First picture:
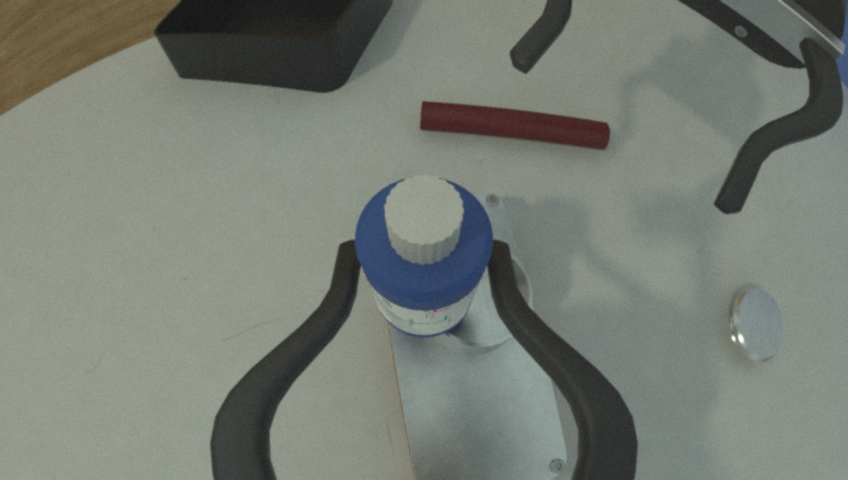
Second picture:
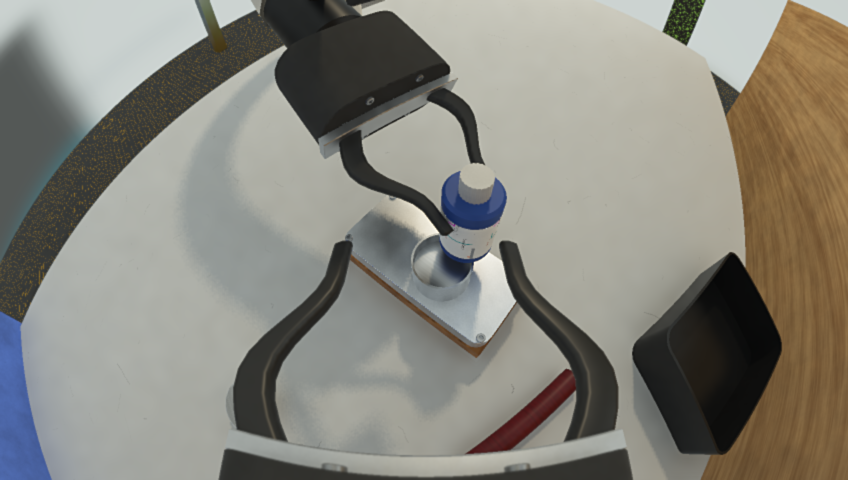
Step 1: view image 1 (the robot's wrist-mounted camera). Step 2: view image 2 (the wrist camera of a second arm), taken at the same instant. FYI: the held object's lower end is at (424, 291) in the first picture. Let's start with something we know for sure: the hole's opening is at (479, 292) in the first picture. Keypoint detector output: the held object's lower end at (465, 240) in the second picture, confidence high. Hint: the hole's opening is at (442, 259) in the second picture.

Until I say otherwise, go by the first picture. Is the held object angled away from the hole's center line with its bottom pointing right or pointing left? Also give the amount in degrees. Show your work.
Bottom at (424, 291)
50 mm back along its center line: (424, 233)
If it were straight, that would be at (424, 233)
The difference has a component of 0.0 px left
At about 4.0 px/mm, that's 0.0 / 4.0 = 0.0 mm
Its top leans asin(0.0 / 50) = 0° that way
=> 0°
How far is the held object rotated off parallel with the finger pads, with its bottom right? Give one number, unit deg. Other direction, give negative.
0
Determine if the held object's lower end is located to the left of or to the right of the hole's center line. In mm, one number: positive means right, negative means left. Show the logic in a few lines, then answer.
Bottom at (424, 291), hole at (479, 292)
Gap along the axis ≈ 1.1 mm
Pushed straight in, it lands at (424, 292)
Its miss has a component of 54.2 px left
Scale that way ≈ 2.72 px/mm
Offset = 54.2 / 2.72 = 19.9 mm
=> -19.9
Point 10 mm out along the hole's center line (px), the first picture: (483, 284)
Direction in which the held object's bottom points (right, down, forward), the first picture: [0.00, 0.41, 0.91]
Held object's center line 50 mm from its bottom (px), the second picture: (474, 192)
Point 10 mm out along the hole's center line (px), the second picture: (443, 252)
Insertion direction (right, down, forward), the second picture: [0.02, 0.50, 0.87]
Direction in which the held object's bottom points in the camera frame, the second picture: [0.02, 0.50, 0.87]
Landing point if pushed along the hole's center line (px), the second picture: (465, 241)
